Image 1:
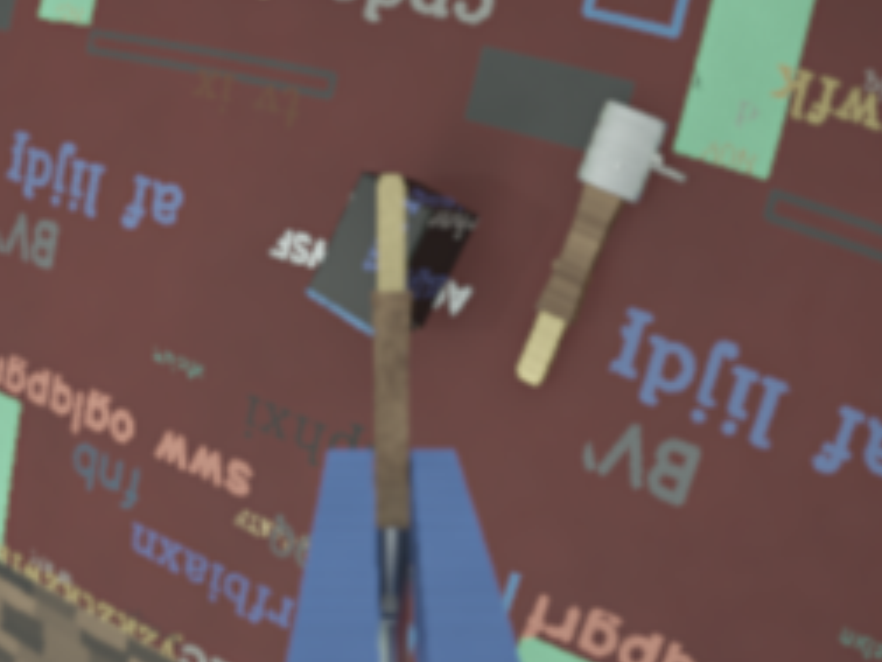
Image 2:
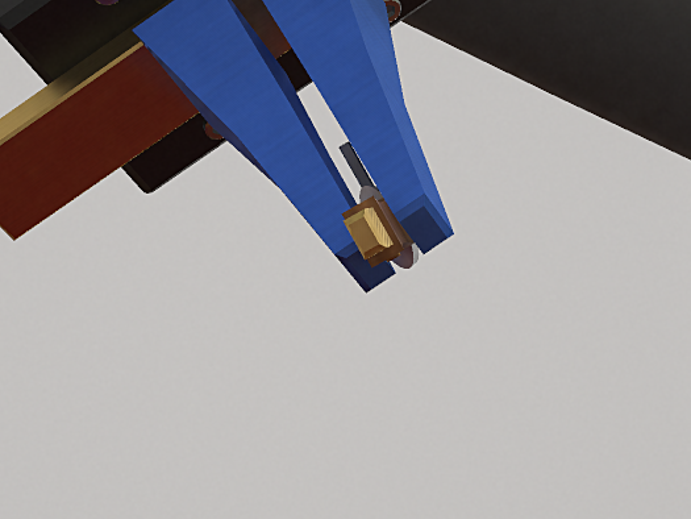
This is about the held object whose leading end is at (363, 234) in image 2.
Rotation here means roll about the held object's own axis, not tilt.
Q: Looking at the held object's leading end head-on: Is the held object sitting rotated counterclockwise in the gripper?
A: No
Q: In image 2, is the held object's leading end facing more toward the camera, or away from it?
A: Toward
